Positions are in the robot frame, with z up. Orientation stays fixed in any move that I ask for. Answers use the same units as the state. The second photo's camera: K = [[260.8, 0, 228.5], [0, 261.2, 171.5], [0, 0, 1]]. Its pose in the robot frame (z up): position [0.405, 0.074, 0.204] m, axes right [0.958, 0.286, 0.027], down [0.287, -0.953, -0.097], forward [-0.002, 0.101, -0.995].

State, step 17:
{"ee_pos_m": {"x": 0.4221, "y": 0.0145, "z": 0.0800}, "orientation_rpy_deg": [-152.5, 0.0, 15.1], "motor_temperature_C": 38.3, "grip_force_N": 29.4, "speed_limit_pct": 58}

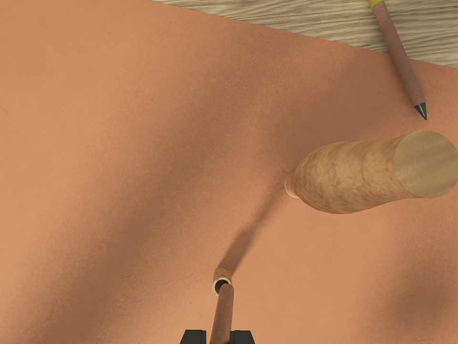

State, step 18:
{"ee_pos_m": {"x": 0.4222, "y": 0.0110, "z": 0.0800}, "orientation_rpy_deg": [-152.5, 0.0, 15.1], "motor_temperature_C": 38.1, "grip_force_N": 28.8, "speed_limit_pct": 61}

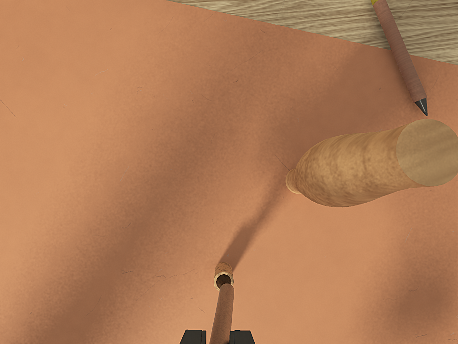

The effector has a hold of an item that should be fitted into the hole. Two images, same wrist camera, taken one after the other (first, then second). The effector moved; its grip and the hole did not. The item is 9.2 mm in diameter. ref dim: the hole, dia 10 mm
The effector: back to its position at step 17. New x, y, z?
{"x": 0.4221, "y": 0.0145, "z": 0.0800}
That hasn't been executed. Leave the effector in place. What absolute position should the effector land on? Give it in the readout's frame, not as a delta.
{"x": 0.4222, "y": 0.0110, "z": 0.0800}
